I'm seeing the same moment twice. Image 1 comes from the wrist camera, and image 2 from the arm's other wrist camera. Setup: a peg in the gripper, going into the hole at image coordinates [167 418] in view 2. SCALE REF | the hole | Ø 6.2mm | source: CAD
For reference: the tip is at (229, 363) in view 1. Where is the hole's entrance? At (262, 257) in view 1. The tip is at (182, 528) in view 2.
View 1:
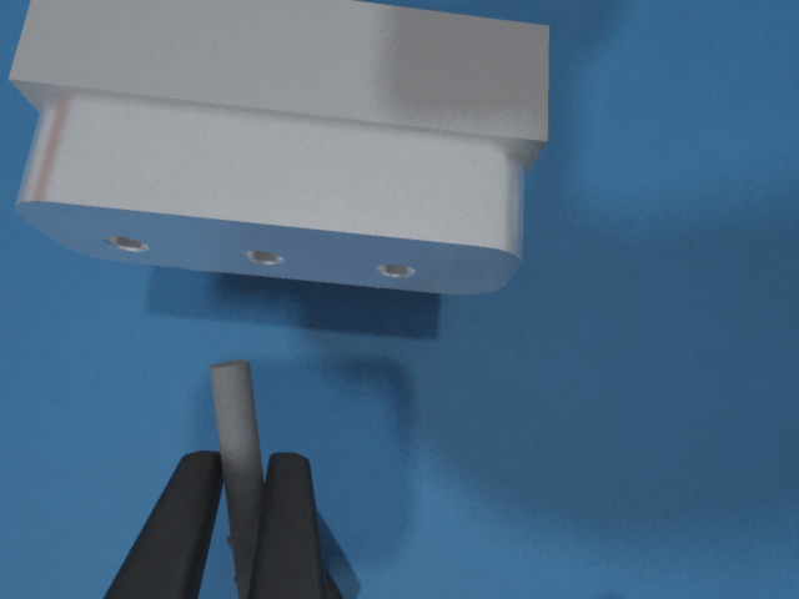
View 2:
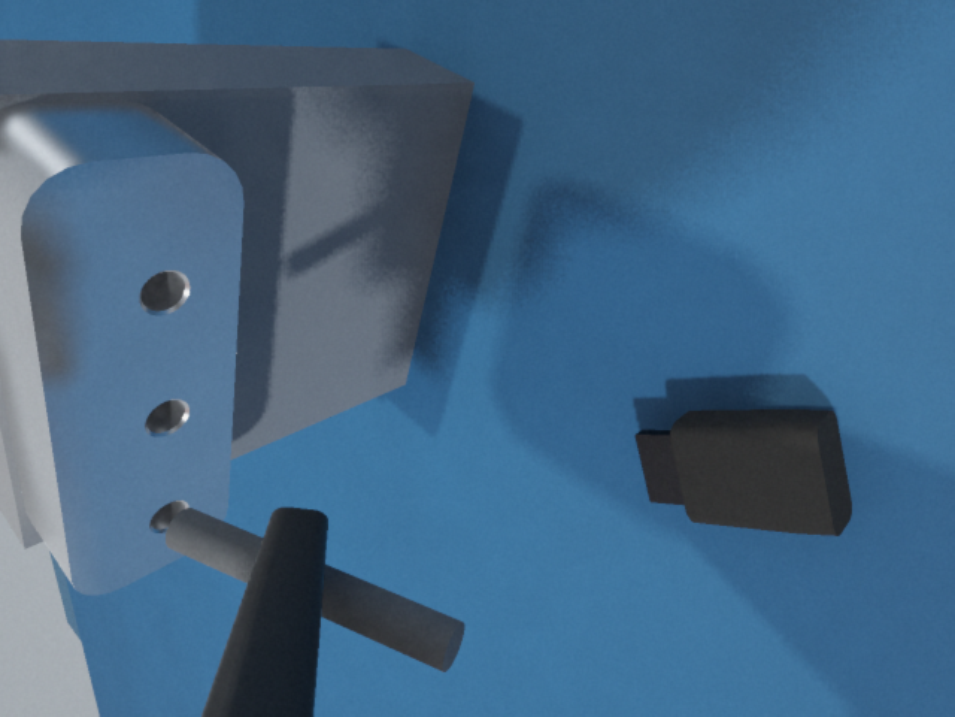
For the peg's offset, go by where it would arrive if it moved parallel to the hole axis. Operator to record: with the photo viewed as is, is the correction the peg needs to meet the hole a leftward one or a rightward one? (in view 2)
Rightward
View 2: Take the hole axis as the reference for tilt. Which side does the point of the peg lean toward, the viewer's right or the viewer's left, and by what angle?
The viewer's left, 21°
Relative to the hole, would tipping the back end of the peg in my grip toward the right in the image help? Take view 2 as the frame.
No
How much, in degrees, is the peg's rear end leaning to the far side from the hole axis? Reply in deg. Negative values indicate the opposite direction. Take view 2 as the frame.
-4
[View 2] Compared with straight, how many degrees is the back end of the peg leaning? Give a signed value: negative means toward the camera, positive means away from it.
-4°
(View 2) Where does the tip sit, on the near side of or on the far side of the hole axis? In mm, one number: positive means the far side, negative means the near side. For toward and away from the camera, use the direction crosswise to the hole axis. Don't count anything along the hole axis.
-2.4
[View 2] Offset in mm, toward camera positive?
2.4 mm
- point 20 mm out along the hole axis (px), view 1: (246, 375)
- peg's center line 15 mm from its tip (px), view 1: (241, 462)
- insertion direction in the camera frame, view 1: [0.08, -0.96, 0.25]
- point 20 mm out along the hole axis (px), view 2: (239, 499)
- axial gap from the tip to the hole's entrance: 19.4 mm
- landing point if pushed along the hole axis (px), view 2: (113, 443)
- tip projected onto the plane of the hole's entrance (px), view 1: (248, 240)
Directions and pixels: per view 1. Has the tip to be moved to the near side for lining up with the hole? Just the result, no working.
no
